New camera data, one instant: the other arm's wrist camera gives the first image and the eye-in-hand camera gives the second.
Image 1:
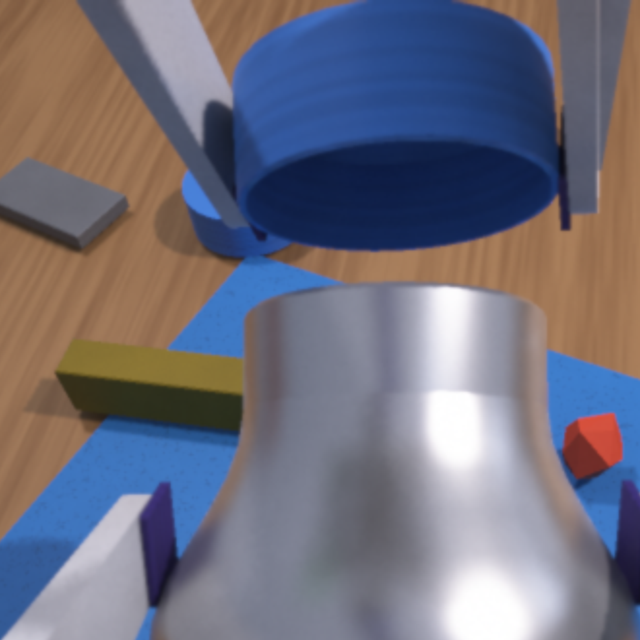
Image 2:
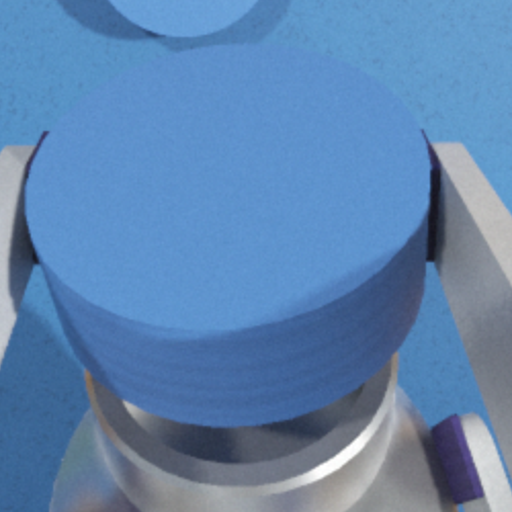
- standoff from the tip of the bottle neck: 19.4 mm
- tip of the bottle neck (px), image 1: (394, 317)
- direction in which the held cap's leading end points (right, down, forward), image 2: [0.10, 0.76, 0.64]
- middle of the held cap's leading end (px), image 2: (238, 263)
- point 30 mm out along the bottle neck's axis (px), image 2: (230, 215)
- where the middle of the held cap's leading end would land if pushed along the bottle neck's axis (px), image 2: (244, 343)
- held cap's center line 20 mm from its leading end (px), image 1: (392, 89)
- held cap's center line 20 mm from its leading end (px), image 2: (225, 165)
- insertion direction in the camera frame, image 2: [0.05, 0.77, 0.64]
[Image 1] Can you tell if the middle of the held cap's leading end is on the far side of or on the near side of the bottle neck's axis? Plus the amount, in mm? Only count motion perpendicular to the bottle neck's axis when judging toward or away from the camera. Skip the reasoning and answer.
far side, 0.1 mm
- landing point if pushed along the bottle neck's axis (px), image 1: (399, 317)
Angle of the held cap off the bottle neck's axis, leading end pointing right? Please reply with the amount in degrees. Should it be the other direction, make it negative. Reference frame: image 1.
3
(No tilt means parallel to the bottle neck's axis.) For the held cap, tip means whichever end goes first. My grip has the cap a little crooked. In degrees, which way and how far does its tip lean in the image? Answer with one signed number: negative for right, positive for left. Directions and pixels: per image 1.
-3°
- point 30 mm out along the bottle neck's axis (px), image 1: (394, 142)
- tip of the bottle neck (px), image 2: (240, 345)
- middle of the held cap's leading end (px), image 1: (398, 204)
